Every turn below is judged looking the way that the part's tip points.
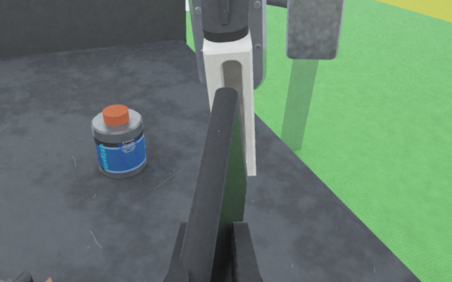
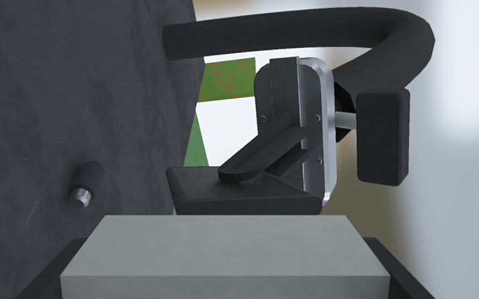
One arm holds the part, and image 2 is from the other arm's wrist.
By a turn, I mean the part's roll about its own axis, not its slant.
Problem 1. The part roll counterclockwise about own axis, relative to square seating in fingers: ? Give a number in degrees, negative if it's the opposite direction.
8

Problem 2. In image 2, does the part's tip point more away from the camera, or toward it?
Toward

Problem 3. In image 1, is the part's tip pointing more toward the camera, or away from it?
Away
